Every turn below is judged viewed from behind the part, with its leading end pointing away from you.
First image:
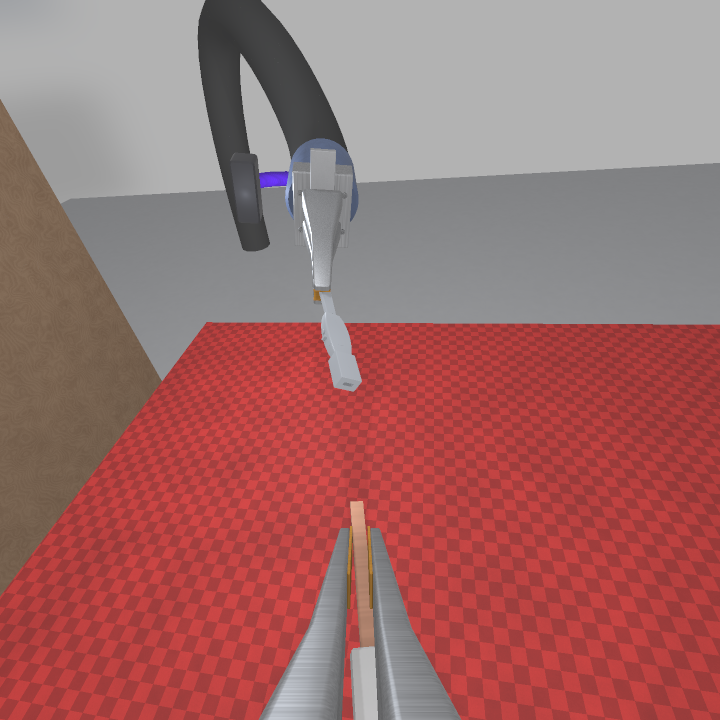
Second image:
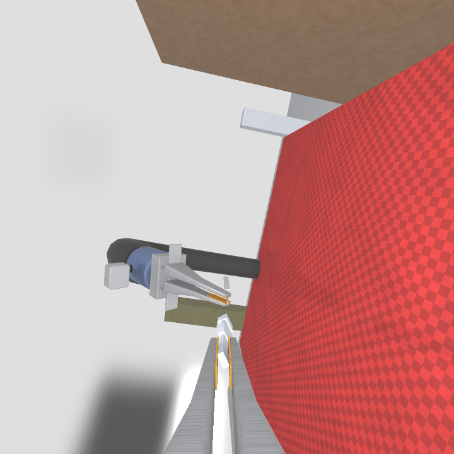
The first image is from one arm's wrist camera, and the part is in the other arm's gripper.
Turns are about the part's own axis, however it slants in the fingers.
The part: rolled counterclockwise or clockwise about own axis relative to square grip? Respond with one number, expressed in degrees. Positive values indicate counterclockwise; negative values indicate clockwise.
25.7

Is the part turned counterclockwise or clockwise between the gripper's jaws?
counterclockwise

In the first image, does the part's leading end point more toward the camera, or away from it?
toward
